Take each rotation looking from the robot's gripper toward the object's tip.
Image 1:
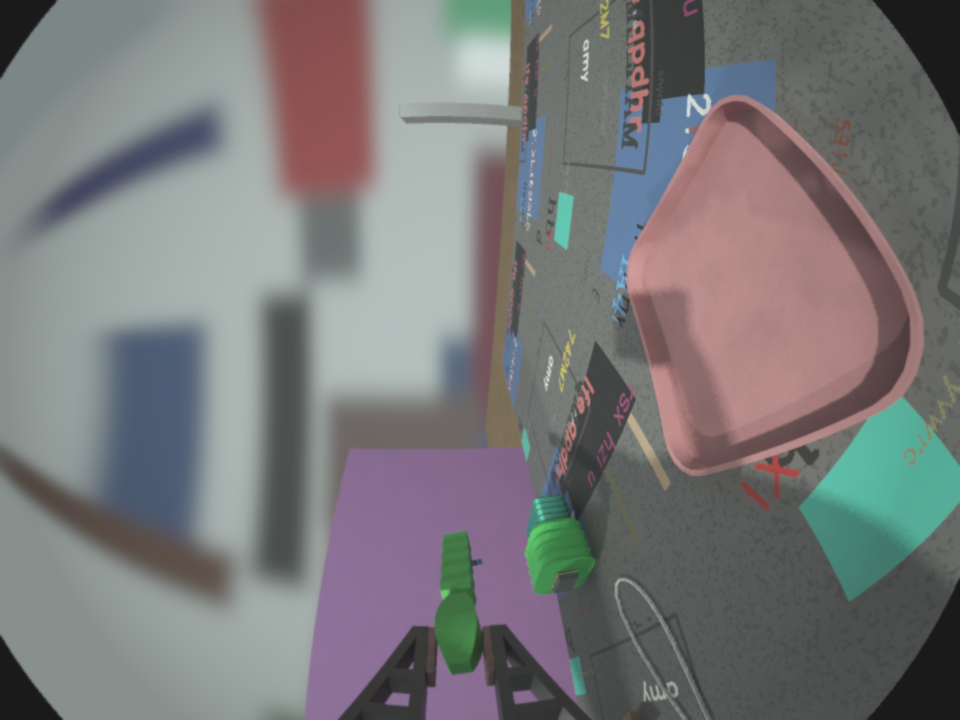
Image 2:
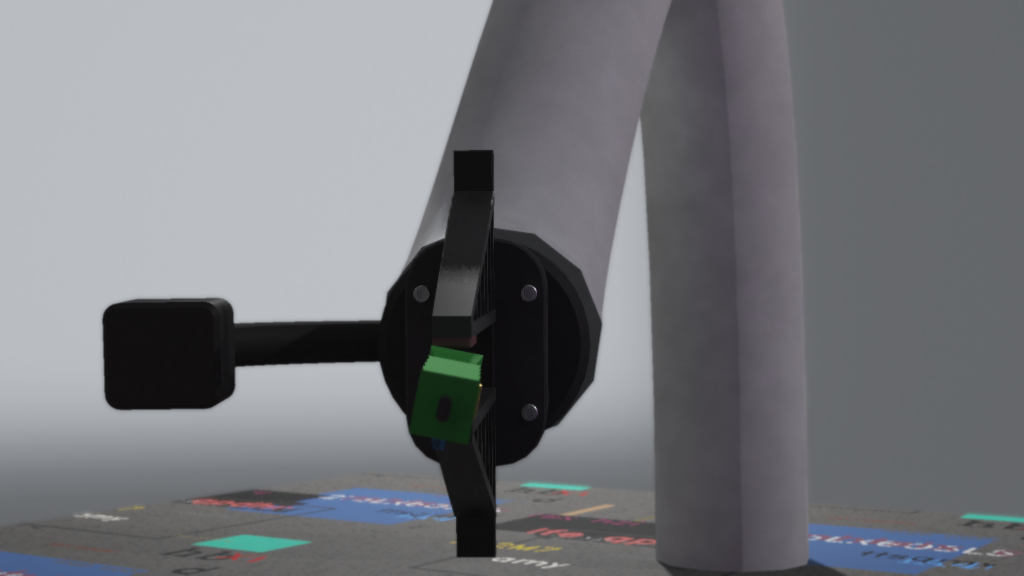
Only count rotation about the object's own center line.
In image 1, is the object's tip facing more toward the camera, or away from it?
Away
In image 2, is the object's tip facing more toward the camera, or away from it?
Toward
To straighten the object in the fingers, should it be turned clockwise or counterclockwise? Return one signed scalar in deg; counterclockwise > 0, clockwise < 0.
-11
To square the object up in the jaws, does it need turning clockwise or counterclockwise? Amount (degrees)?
11 degrees clockwise
